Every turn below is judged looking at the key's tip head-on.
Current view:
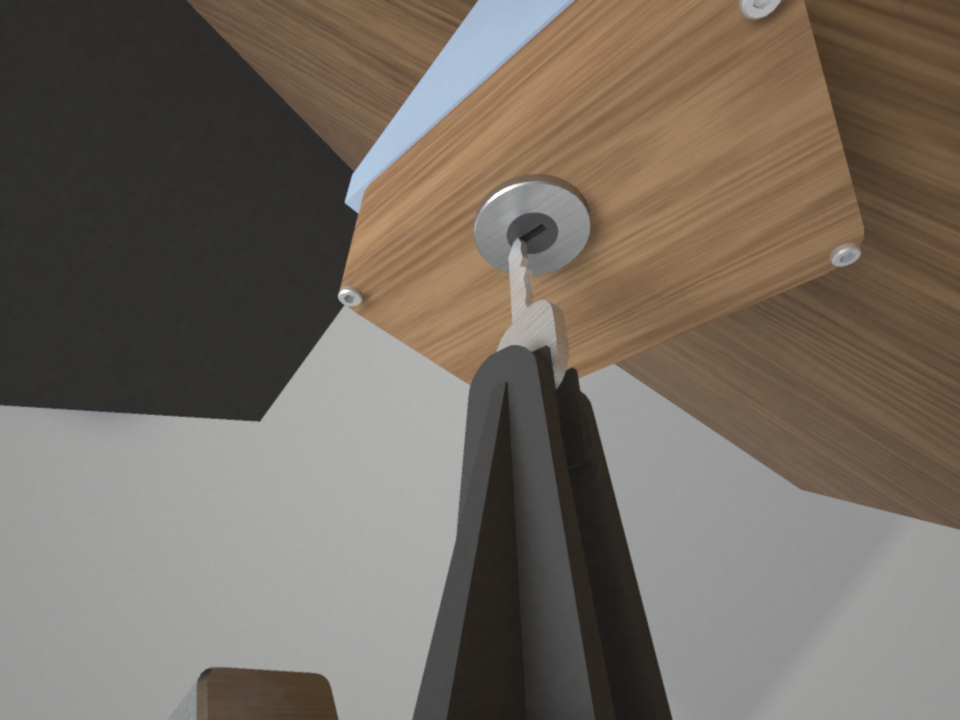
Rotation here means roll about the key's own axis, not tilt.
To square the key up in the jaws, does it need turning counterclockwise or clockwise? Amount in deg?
19.2 degrees counterclockwise
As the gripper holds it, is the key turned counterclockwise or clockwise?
clockwise
